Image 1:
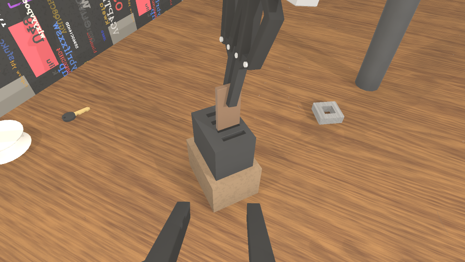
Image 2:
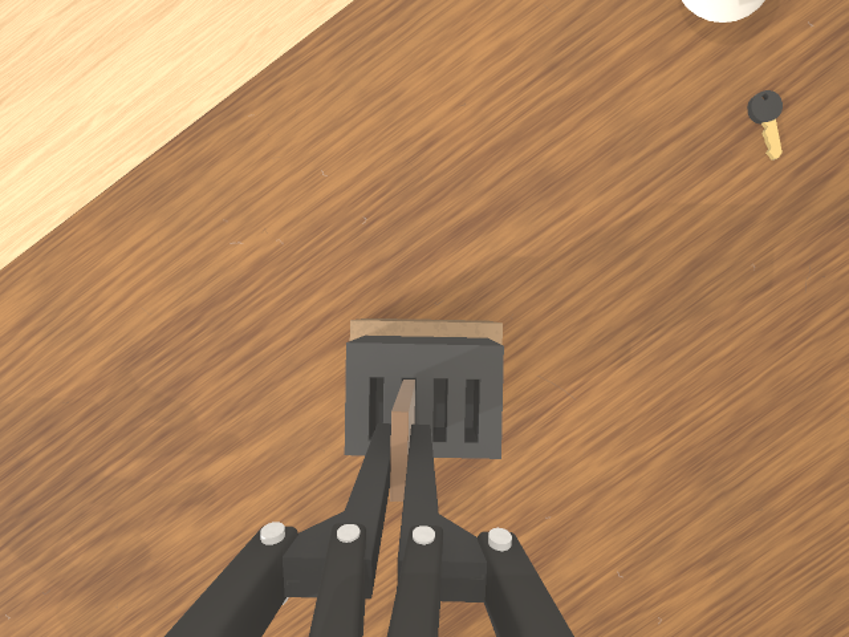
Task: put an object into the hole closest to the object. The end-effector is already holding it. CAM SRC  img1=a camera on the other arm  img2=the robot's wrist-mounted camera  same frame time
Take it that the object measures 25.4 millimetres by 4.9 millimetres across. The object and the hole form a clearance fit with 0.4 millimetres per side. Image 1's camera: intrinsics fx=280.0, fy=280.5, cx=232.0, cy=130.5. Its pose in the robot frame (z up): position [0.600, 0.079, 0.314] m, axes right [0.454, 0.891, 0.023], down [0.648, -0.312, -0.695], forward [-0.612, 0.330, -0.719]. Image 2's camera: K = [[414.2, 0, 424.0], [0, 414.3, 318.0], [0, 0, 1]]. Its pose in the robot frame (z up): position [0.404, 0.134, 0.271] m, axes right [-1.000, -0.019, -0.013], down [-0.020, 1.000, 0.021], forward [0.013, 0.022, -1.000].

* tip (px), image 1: (227, 125)
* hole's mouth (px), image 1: (228, 127)
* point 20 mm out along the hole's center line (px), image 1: (228, 113)
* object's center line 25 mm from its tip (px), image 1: (228, 108)
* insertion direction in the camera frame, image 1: [-0.02, 0.69, 0.72]
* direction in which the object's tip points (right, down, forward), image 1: [-0.02, 0.70, 0.72]
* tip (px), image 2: (408, 410)
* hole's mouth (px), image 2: (408, 409)
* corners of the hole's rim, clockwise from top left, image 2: (402, 378), (415, 378), (414, 441), (400, 441)
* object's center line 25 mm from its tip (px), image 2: (405, 428)
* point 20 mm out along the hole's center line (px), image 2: (405, 423)
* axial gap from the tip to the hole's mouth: 2 mm
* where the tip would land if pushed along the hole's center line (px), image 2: (409, 409)
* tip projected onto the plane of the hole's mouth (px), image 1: (227, 127)

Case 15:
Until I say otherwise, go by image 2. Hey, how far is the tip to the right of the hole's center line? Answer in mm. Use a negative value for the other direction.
0

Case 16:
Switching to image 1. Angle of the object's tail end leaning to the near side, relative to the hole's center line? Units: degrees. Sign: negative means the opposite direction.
0
